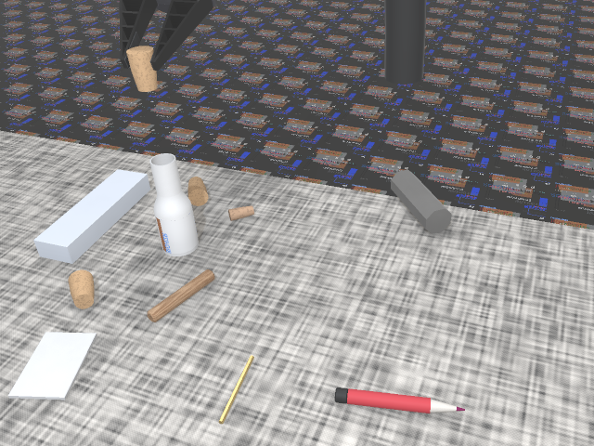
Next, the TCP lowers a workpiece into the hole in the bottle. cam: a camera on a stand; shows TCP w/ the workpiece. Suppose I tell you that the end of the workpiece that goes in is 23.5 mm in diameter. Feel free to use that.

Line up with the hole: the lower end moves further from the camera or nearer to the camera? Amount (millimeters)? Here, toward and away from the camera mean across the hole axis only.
Unclear from this view: probably between 3.0 mm nearer and 7.0 mm further. I'd look again from closer, or from another side.

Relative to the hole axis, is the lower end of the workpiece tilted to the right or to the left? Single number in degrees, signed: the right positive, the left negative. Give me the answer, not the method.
-0.1
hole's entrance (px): [162, 159]
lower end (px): [147, 88]
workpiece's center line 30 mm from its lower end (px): [141, 58]
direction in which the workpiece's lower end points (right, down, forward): [0.05, 0.82, 0.57]
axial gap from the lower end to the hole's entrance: 79.2 mm
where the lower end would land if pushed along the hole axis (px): [162, 159]
